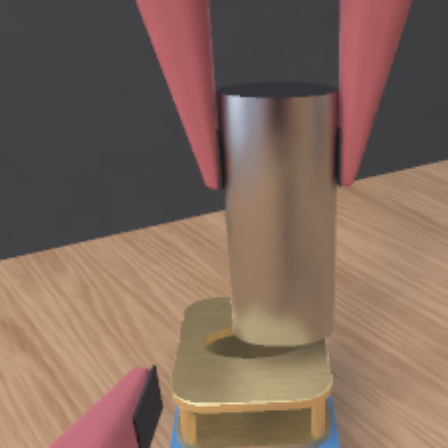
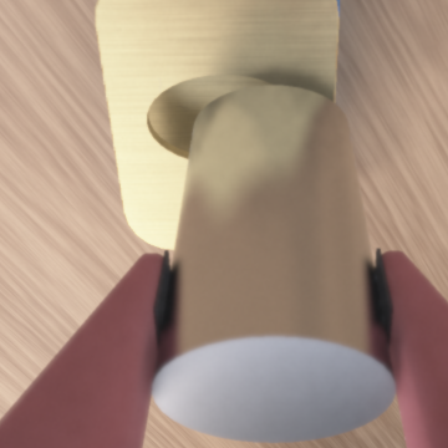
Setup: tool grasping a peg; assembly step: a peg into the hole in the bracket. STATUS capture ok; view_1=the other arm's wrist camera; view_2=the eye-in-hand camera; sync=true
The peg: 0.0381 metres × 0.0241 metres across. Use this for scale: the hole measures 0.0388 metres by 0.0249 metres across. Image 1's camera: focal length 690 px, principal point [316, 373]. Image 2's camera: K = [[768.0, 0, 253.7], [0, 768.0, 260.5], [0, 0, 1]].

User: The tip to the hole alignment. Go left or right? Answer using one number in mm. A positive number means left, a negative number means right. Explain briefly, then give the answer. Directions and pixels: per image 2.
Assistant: Tip at [271, 131], hole at [224, 121]
Gap along the axis ≈ 4.7 mm
Pushed straight in, it lands at [271, 122]
Its miss has a component of 46.7 px right
Scale that way ≈ 4.02 px/mm
Offset = 46.7 / 4.02 = 11.6 mm
Final answer: 11.6
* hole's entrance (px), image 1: [253, 341]
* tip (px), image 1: [284, 329]
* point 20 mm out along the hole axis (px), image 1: [251, 293]
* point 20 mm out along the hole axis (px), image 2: [220, 162]
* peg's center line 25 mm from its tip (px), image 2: [271, 185]
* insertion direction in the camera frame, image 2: [0.01, -0.61, 0.79]
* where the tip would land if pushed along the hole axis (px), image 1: [284, 340]
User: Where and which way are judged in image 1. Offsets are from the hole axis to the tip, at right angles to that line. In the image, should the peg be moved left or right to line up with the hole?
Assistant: Left
